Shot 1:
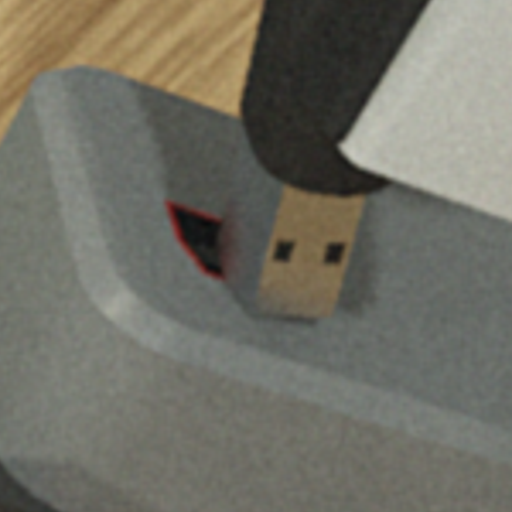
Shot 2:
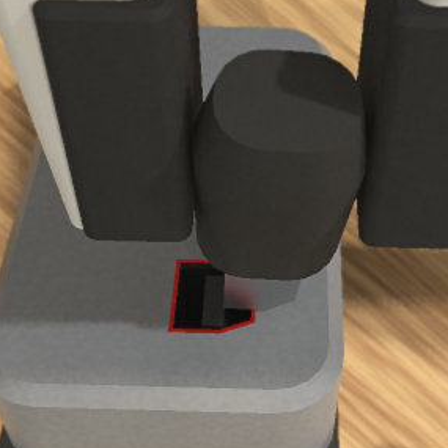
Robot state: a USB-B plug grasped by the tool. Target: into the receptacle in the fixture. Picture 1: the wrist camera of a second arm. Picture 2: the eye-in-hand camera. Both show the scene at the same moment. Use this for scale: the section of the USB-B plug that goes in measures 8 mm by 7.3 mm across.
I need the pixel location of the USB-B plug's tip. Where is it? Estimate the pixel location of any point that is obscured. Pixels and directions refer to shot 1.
(280, 285)
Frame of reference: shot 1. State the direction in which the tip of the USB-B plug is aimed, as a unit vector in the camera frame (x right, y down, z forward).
[-0.18, 0.83, 0.53]
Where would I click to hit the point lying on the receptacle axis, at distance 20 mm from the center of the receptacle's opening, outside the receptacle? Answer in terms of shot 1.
(371, 21)
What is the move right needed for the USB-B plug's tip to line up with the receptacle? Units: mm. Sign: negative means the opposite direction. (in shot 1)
-4.0
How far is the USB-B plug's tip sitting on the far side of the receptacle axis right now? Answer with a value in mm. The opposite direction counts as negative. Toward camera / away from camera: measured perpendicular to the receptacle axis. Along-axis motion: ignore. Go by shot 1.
-3.2
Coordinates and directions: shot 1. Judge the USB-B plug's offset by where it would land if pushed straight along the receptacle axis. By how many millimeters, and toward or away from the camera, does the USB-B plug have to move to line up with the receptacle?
3.2 mm away from the camera.
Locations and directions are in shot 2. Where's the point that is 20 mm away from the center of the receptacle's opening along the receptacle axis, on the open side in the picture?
(205, 157)
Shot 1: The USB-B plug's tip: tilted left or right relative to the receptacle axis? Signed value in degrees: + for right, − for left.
14
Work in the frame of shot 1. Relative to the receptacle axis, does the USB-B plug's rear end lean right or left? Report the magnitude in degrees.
14° left
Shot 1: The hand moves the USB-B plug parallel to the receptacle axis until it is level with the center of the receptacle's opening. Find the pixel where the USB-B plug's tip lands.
(271, 300)
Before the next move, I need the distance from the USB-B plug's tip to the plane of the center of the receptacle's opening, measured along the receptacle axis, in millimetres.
1.3
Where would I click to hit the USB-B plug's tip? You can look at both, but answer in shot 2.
(260, 273)
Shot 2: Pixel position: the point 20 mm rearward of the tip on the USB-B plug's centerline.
(273, 191)
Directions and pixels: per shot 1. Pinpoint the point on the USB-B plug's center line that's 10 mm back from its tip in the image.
(311, 167)
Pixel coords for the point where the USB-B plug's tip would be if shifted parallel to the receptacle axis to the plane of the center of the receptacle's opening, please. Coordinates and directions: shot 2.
(260, 281)
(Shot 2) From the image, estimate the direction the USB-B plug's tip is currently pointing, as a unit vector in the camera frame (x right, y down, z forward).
[-0.06, 0.37, 0.93]
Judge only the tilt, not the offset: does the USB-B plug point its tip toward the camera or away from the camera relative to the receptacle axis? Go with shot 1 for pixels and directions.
Away
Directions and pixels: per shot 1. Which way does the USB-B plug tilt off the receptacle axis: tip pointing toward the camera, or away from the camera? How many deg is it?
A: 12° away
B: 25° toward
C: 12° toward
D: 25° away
A
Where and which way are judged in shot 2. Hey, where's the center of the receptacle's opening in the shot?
(214, 295)
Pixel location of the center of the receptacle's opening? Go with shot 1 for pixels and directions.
(232, 252)
